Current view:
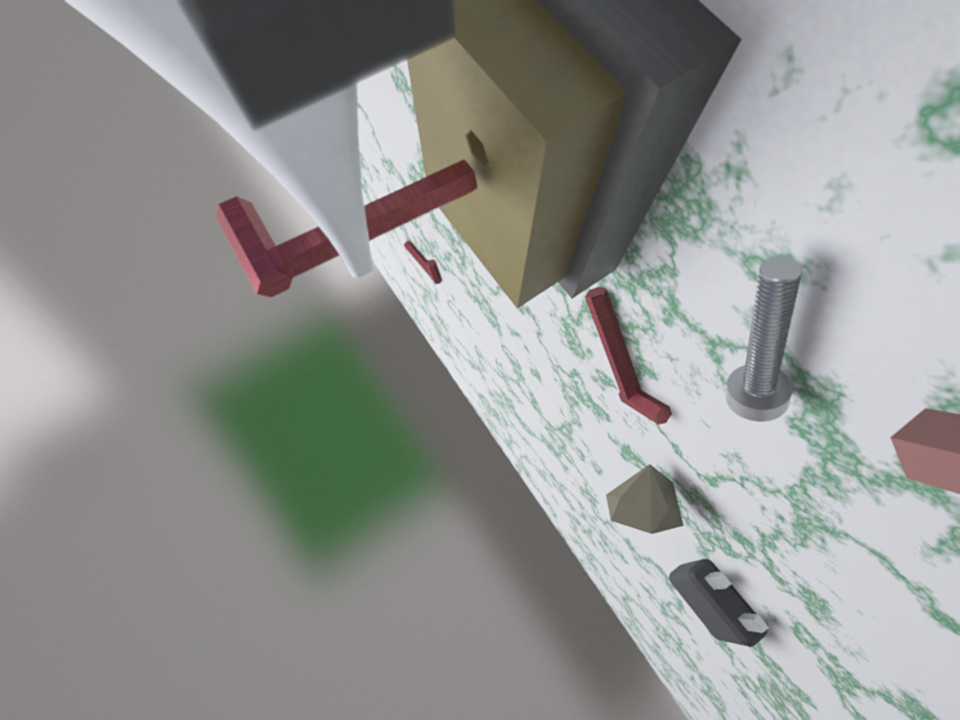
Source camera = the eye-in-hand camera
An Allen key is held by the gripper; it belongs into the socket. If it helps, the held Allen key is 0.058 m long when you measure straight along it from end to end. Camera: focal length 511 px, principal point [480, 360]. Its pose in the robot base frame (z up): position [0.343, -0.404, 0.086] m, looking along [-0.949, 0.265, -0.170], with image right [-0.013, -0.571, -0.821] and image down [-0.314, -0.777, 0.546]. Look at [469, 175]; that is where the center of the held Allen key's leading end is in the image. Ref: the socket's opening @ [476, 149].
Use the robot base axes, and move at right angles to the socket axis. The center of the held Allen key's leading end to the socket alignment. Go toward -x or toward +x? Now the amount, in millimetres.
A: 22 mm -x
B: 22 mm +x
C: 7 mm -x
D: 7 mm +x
D
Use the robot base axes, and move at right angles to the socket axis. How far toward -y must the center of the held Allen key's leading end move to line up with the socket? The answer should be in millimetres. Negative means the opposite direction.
0
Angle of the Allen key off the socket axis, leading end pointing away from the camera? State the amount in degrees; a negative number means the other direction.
1
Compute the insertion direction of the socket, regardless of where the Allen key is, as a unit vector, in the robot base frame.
[0.00, 0.00, -1.00]
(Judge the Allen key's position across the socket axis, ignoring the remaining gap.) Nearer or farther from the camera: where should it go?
nearer
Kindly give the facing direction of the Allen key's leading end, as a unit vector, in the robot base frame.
[-0.07, -0.05, -1.00]
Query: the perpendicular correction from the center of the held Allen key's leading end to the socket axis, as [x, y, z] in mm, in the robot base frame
[7.3, 0.2, 0.0]
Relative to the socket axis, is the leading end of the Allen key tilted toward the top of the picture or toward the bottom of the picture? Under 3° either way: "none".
down
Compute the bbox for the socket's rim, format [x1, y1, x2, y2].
[466, 131, 487, 166]
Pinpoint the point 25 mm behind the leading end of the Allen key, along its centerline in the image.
[380, 217]
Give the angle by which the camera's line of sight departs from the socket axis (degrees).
69
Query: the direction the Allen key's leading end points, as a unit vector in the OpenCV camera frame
[0.85, -0.48, 0.22]
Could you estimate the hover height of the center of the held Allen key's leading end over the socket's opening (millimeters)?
2
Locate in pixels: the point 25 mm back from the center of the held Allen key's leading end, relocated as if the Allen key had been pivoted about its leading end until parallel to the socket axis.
[384, 225]
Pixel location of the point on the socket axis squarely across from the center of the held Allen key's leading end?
[468, 154]
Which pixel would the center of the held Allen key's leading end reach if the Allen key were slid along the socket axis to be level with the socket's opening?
[477, 170]
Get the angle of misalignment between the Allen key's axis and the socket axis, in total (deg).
5
